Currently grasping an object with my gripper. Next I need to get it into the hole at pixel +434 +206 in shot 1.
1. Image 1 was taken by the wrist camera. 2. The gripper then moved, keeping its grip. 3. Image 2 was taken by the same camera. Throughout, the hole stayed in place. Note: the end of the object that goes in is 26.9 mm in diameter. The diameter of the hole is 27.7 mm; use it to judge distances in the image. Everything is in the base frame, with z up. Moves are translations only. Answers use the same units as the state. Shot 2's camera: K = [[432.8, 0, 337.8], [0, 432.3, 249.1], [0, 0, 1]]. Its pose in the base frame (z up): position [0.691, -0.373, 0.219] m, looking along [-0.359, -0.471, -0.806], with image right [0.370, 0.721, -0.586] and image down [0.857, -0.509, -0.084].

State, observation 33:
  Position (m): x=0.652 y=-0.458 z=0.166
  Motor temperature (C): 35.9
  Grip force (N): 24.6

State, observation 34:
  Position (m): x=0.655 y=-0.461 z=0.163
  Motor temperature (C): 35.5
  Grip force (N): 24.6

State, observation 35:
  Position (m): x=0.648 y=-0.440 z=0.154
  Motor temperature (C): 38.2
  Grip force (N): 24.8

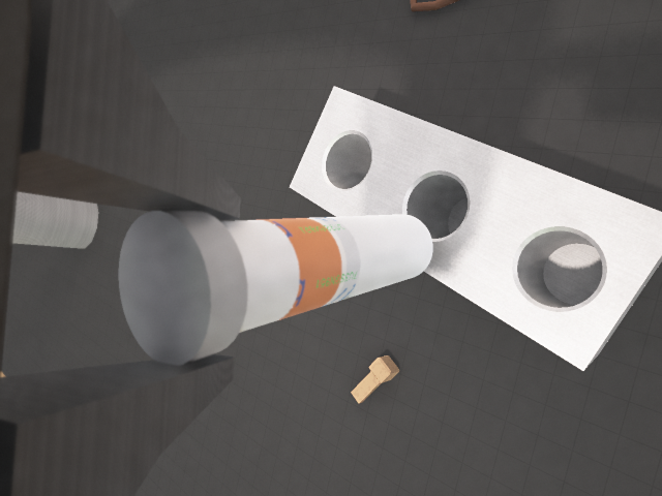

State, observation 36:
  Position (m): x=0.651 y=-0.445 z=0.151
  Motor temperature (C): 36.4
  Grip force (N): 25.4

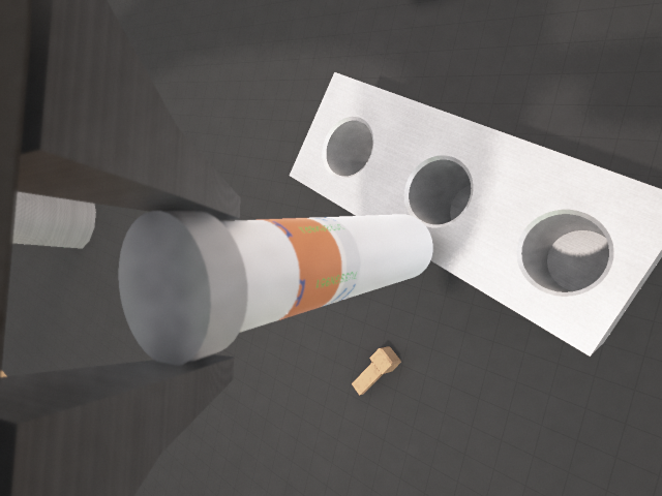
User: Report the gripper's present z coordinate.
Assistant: 0.151 m
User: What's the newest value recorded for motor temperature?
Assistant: 36.4 C
